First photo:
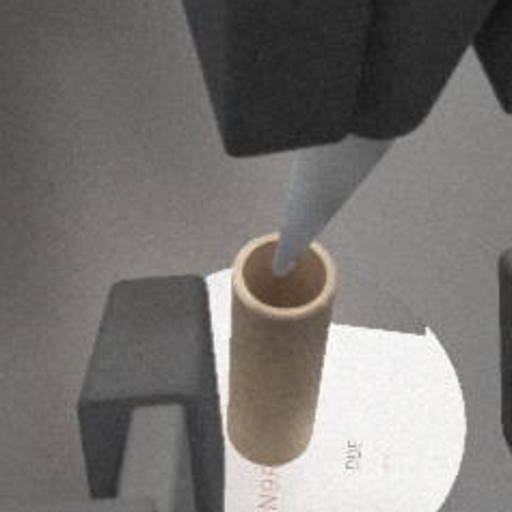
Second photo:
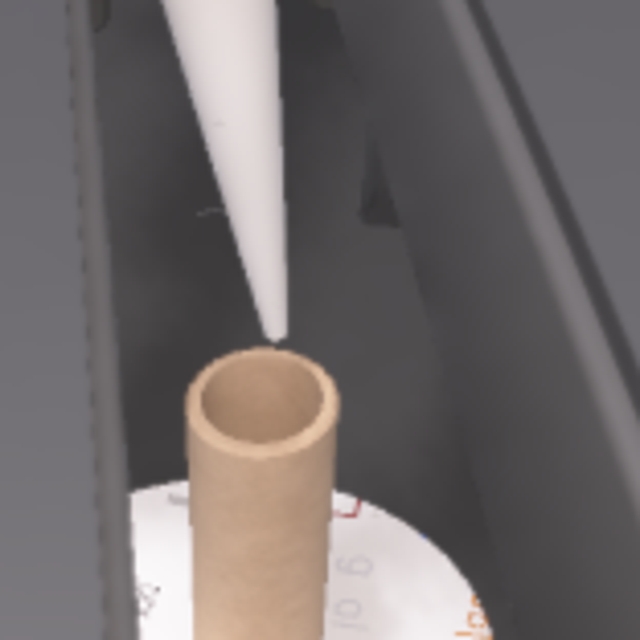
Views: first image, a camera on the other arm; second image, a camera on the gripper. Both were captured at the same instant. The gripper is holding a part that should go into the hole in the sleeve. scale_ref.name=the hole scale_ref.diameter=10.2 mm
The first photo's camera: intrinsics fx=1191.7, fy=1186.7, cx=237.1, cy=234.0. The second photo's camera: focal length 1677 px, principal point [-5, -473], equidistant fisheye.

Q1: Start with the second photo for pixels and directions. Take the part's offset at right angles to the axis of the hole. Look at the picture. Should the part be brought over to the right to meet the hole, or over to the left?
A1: left

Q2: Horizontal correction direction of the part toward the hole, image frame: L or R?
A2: L

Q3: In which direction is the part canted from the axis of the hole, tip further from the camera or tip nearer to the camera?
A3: nearer

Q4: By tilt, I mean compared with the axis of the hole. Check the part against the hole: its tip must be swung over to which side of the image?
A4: Left

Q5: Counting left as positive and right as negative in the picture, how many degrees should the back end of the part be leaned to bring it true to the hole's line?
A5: -8°

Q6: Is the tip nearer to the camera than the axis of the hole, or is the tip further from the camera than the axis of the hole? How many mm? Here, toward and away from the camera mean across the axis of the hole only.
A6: further, 2.9 mm

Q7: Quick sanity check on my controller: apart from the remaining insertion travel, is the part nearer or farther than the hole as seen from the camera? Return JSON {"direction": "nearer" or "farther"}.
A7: {"direction": "farther"}
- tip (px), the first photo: [280, 268]
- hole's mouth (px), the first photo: [284, 273]
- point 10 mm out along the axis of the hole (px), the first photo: [289, 222]
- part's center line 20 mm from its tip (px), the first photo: [321, 184]
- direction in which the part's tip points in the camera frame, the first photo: [-0.17, 0.44, 0.88]
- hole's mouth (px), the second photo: [262, 398]
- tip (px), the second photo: [276, 333]
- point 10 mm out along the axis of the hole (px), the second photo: [262, 318]
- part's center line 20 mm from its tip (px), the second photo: [242, 130]
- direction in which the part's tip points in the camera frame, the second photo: [0.20, 0.97, 0.11]
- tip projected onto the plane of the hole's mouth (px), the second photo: [276, 373]
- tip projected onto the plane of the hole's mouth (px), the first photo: [277, 294]

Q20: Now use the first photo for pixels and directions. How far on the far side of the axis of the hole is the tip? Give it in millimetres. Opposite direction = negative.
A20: -3.0

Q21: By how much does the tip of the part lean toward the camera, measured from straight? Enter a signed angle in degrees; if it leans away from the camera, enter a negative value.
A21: -9°

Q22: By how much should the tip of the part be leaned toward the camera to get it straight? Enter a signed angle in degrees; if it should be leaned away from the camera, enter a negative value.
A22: 9°
